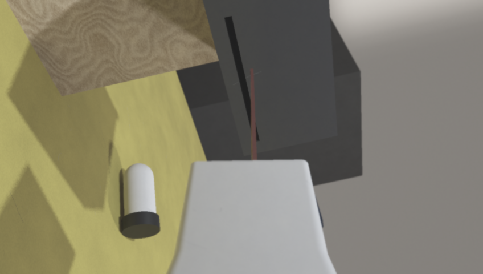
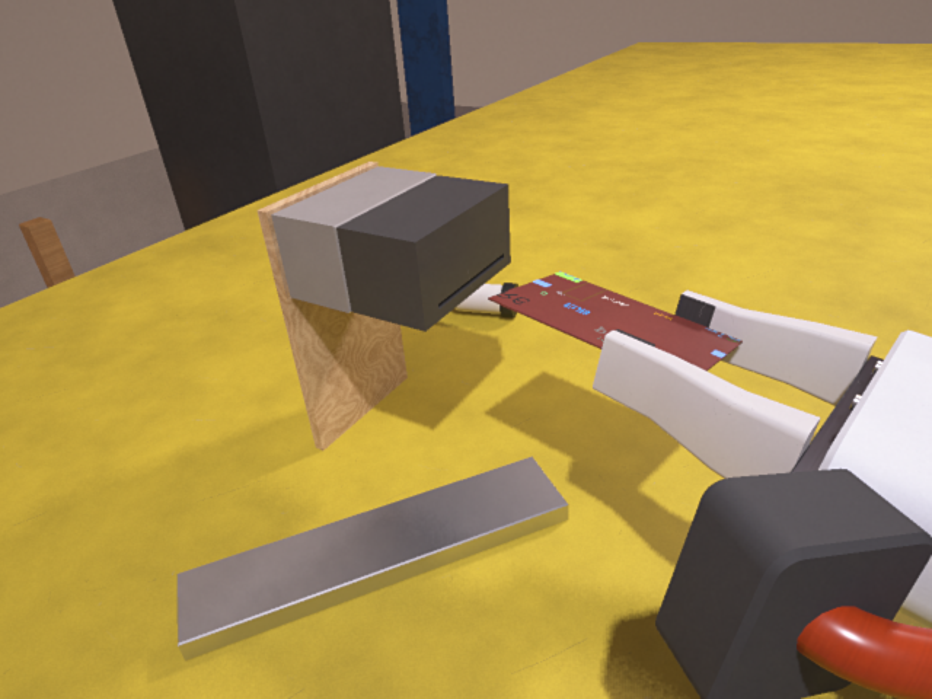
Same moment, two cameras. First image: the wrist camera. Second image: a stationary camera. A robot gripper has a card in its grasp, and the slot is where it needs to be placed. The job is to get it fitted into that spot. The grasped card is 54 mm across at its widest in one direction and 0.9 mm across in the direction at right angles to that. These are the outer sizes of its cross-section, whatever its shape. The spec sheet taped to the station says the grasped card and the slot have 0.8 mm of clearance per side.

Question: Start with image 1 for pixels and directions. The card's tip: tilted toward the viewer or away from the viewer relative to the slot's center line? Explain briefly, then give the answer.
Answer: Tip at (252, 143)
10 mm back along its center line: (253, 161)
If it were straight, that would be at (256, 164)
The difference has a component of 3.5 px toward the viewer
At about 2.22 px/mm, that's 3.5 / 2.22 = 1.6 mm
Its back end leans asin(1.6 / 10) = 9° that way, so its tip points away from the viewer
So: Away
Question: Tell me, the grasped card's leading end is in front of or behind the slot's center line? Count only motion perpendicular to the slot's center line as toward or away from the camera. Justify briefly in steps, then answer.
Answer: Image 1: tip at (252, 143), slot at (243, 86)
Image 2: tip at (526, 284), slot at (473, 279)
Let g be the gap along the axis, d the offset away from image 1's camera, and s the offset to the right in image 1
s ≈ -0.9 mm
In image 1 it looks 18.9 mm out along the axis: 0.59 g + 0.81 d = 18.9
In image 2 it looks 22.7 mm out along the axis: 0.87 g + 0.43 d - 0.23 s = 22.7
Solving: g = 22.4 mm, d = 7.0 mm
So: Behind
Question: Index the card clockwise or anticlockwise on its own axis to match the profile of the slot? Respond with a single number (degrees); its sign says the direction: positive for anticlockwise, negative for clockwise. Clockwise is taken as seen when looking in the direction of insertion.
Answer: 10
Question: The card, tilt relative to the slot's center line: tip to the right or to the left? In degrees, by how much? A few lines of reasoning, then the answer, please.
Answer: Tip at (252, 143)
10 mm back along its center line: (253, 161)
If it were straight, that would be at (256, 164)
The difference has a component of 3.0 px to the left
At about 3.18 px/mm, that's 3.0 / 3.18 = 0.9 mm
Its back end leans asin(0.9 / 10) = 5° that way, so its tip points to the right
So: Right, 5°
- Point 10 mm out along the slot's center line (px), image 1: (247, 103)
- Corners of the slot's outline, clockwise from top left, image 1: (224, 17), (231, 15), (259, 140), (253, 142)
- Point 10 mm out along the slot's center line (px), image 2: (493, 283)
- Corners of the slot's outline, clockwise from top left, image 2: (438, 304), (504, 253), (504, 257), (438, 309)
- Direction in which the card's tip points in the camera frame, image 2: [-0.75, -0.38, 0.53]
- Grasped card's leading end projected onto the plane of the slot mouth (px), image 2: (481, 275)
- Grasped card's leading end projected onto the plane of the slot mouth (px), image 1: (244, 101)
